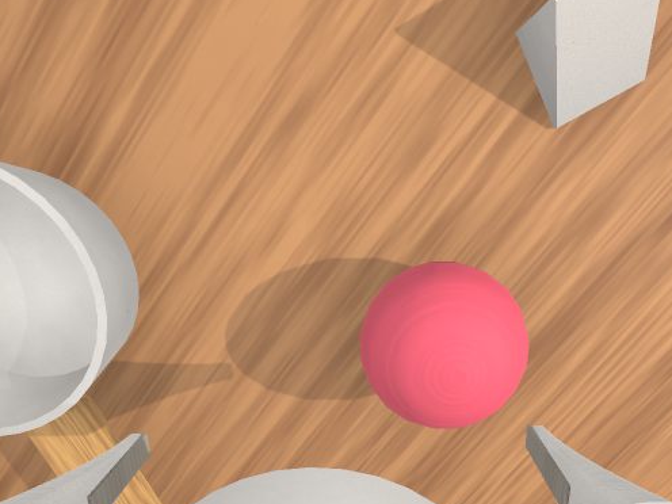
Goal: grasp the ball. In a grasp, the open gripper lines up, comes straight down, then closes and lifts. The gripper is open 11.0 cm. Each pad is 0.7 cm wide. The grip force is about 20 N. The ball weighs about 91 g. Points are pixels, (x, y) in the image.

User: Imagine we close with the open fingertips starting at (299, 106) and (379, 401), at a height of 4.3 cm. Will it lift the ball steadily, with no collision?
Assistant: No.
